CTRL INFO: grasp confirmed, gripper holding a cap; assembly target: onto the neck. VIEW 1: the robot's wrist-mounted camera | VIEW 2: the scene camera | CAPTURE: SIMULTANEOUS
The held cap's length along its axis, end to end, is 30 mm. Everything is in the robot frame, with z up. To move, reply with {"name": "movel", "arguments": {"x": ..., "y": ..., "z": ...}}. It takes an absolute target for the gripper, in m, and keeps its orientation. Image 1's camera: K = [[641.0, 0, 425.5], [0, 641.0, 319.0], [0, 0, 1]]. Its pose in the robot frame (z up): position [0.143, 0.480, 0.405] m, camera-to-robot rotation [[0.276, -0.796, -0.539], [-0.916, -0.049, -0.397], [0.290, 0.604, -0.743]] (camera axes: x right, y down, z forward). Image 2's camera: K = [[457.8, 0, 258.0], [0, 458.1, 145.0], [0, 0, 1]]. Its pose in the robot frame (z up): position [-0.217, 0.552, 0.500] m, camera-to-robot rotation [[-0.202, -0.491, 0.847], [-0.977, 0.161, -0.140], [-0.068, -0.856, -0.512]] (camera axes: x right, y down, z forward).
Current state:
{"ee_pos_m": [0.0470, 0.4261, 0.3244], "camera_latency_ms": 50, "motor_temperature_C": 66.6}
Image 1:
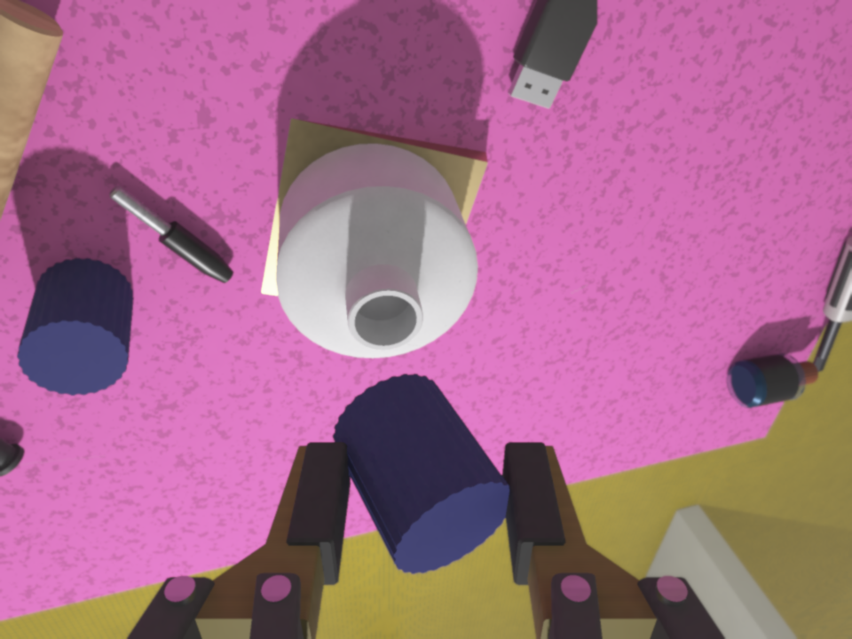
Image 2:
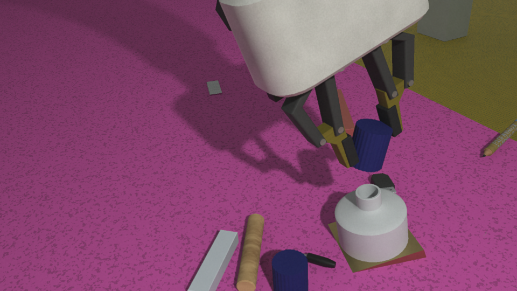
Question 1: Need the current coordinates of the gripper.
[0.0470, 0.4261, 0.3244]
